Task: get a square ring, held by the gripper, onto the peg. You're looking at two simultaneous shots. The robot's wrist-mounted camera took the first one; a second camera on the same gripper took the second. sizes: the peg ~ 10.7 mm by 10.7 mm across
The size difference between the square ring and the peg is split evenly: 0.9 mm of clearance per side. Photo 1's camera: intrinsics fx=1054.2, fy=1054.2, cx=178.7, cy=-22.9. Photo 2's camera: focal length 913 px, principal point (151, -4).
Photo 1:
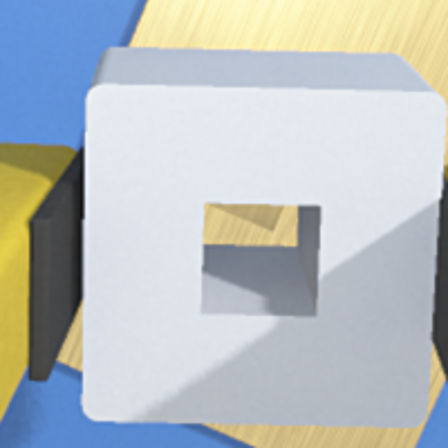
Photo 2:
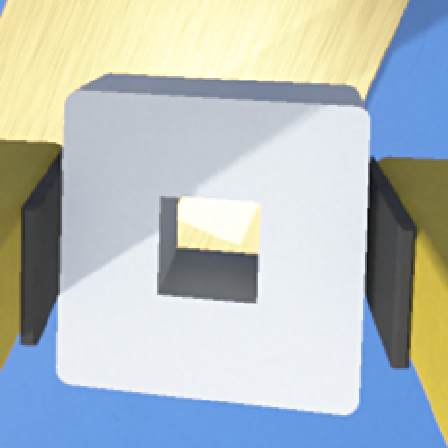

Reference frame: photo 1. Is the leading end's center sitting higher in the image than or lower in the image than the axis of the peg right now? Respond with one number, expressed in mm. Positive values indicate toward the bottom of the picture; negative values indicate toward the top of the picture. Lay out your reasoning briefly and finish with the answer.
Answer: Leading end at (248, 197), peg at (251, 178)
Gap along the axis ≈ 5.8 mm
Pushed straight on, it lands at (248, 185)
Its miss has a component of 6.5 px toward the bottom of the picture
Scale that way ≈ 7.62 px/mm
Offset = 6.5 / 7.62 = 0.9 mm
So: 0.9
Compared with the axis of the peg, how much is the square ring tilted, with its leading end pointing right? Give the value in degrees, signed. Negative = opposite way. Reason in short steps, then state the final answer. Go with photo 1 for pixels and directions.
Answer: Leading end at (248, 197)
10 mm back along its center line: (254, 227)
If it were straight, that would be at (248, 221)
The difference has a component of 6.4 px right
At about 8.76 px/mm, that's 6.4 / 8.76 = 0.7 mm
Its tail end leans asin(0.7 / 10) = 4° that way, so its leading end points left
So: -4
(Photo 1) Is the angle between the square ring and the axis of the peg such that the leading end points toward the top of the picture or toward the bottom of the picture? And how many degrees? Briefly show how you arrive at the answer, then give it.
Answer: Leading end at (248, 197)
10 mm back along its center line: (254, 227)
If it were straight, that would be at (248, 221)
The difference has a component of 6.6 px toward the bottom of the picture
At about 8.59 px/mm, that's 6.6 / 8.59 = 0.8 mm
Its tail end leans asin(0.8 / 10) = 5° that way, so its leading end points toward the top of the picture
So: up, 5°
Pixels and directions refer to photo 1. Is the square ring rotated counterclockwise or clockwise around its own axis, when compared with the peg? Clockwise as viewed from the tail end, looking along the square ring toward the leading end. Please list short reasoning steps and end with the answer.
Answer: Across its leading end, its midline runs from (97, 193) to (399, 200)
Matched to the peg, that would run from (108, 141) to (386, 251)
So it's rolled about 21° counterclockwise
So: counterclockwise
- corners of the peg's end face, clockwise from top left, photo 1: (229, 125), (305, 157), (273, 232), (197, 199)
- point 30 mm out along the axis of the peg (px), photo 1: (250, 254)
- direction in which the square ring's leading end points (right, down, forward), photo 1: [0.00, -0.14, 0.99]
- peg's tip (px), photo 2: (220, 200)
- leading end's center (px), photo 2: (222, 207)
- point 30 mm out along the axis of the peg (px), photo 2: (216, 286)
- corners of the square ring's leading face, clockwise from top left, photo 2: (98, 71), (361, 85), (350, 349), (91, 323)
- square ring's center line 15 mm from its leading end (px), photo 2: (211, 239)
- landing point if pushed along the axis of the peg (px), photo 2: (222, 194)
